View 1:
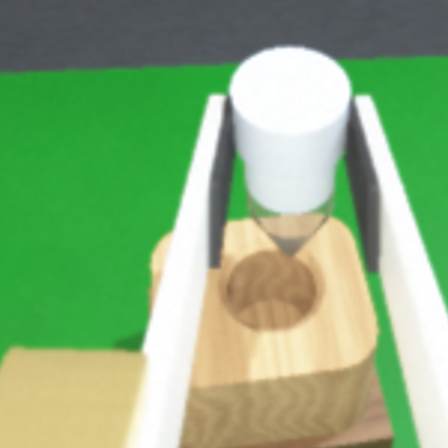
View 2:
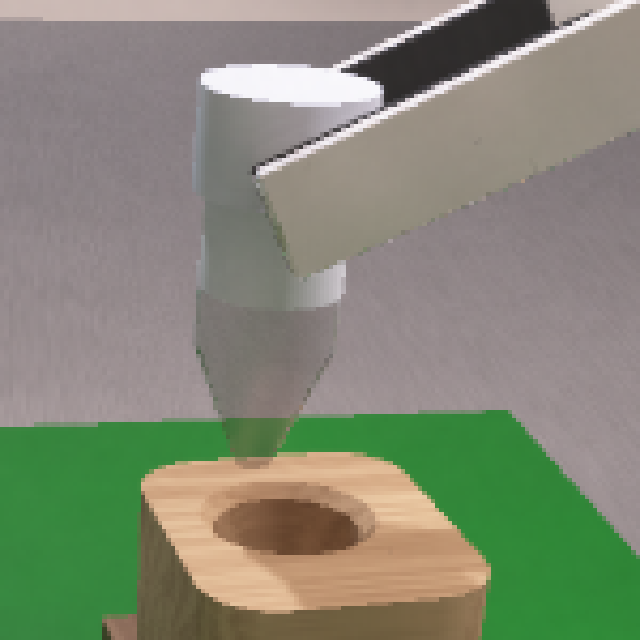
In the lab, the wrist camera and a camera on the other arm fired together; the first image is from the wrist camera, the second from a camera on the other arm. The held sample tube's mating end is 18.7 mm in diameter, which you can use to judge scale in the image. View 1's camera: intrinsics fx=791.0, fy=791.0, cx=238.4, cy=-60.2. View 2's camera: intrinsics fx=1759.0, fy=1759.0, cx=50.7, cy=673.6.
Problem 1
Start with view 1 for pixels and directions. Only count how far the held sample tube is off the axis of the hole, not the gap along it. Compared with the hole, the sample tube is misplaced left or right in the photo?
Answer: Right
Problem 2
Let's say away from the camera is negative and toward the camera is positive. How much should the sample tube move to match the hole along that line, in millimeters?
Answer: +4.9 mm
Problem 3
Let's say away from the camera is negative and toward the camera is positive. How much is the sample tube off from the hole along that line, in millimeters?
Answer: -4.9 mm
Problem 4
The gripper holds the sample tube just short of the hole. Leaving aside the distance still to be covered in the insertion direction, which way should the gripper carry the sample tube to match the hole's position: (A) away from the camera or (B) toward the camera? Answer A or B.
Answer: B
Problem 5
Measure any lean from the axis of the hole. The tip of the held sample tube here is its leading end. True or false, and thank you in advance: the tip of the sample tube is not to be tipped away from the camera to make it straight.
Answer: True
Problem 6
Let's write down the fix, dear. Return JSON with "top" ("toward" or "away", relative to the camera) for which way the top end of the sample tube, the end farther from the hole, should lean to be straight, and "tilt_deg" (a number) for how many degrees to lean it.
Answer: {"top": "away", "tilt_deg": 2}
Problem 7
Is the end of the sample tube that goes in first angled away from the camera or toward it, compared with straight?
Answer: away
